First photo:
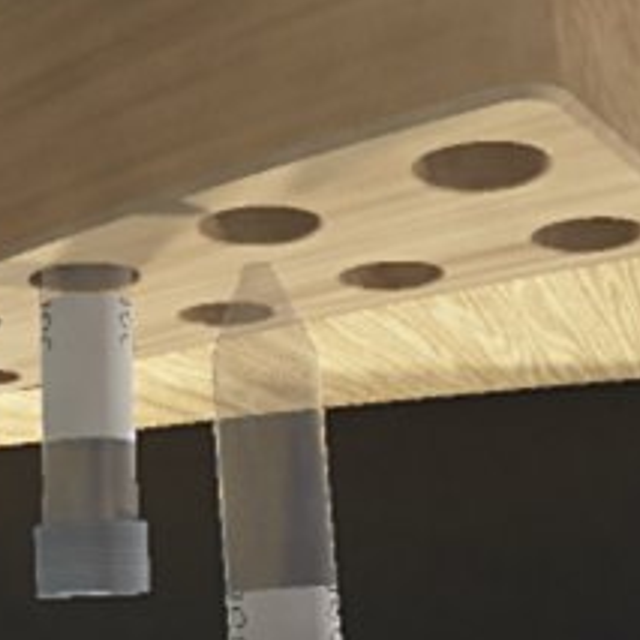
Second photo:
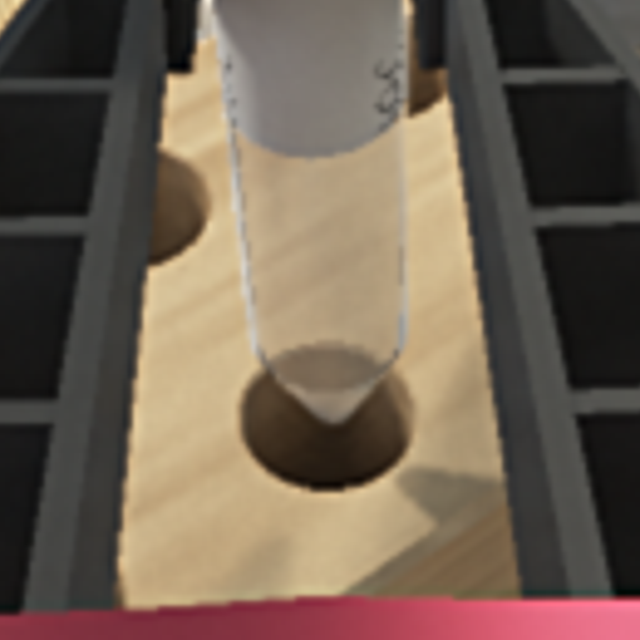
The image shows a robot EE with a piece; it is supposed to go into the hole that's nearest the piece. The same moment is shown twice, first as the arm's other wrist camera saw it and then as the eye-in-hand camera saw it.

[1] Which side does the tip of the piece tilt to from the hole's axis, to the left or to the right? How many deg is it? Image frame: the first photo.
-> left, 2°

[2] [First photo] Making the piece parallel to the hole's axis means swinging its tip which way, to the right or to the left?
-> right

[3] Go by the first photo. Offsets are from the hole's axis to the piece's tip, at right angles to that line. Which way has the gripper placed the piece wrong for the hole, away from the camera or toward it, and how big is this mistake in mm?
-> Toward the camera, 3.3 mm.
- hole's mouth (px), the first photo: (259, 227)
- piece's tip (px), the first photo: (257, 264)
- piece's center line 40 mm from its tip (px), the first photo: (279, 558)
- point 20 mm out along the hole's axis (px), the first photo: (265, 365)
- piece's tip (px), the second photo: (333, 407)
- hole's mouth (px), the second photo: (328, 416)
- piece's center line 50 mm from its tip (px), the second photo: (310, 37)
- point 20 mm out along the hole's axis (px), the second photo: (327, 294)
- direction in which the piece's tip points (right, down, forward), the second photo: [0.03, 0.77, 0.63]
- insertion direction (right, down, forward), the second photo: [0.00, 0.77, 0.63]
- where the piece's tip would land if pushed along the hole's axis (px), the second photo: (333, 443)
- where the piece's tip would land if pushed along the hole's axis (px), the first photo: (255, 219)

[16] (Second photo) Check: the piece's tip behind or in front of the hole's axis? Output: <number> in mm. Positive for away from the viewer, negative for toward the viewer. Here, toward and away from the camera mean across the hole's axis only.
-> -3.3

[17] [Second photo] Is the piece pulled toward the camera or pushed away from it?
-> pulled

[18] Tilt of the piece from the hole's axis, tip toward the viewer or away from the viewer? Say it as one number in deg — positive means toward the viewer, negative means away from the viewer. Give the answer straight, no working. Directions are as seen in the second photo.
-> 0

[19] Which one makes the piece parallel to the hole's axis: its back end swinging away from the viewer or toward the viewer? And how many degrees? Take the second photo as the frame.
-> 0°
